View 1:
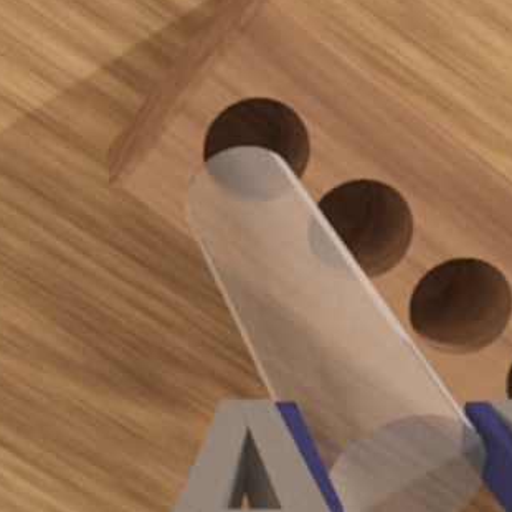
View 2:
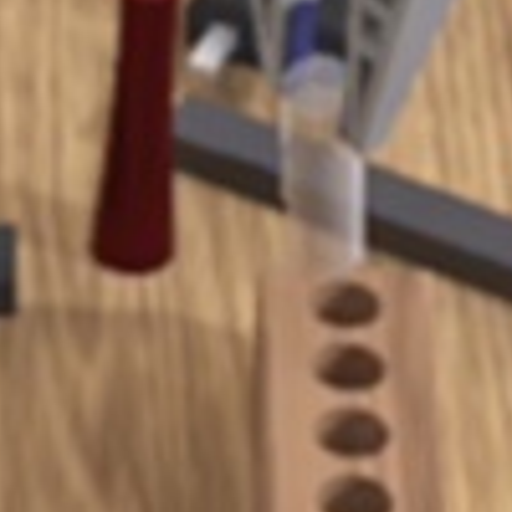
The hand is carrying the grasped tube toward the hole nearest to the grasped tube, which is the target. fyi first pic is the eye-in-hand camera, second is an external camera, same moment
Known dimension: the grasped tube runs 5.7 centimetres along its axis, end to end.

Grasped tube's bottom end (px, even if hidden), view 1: (237, 194)
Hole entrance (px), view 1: (256, 150)
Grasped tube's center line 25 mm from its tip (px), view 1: (294, 291)
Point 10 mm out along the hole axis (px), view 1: (266, 163)
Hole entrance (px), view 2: (345, 304)
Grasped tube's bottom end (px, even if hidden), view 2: (324, 252)
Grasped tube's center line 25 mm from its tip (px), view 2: (322, 183)
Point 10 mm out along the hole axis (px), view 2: (350, 268)
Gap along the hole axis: 13.2 mm
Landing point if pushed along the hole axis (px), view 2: (318, 299)
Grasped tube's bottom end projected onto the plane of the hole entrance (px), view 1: (226, 176)
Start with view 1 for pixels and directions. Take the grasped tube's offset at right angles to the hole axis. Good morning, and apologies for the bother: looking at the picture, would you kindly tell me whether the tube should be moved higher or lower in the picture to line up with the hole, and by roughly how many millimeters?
Higher, by 3.9 mm
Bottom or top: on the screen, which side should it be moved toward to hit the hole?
top
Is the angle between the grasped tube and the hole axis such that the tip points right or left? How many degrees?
9 degrees left
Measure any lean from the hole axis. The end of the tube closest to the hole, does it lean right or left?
It leans left.
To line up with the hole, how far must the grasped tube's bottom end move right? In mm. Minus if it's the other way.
4.3
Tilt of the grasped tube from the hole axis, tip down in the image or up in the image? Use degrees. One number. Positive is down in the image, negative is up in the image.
-15
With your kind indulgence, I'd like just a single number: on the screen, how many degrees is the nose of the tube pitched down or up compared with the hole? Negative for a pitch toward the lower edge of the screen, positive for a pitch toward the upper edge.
+15°
